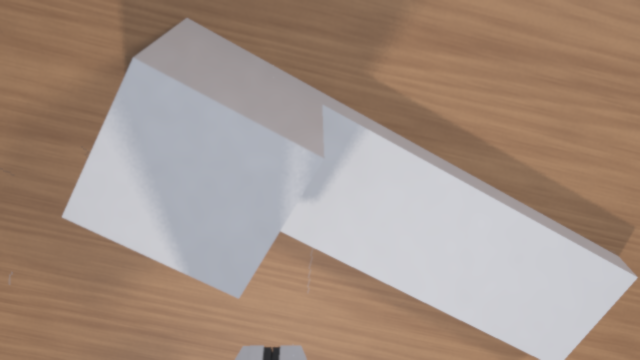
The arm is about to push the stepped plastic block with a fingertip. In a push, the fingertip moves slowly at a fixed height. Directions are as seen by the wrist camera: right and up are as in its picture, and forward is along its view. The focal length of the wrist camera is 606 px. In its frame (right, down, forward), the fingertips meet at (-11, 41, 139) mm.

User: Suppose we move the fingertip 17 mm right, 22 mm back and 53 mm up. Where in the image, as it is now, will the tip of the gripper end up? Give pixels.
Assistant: (349, 119)

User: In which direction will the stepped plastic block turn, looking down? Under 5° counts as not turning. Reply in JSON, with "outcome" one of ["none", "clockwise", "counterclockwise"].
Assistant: {"outcome": "none"}
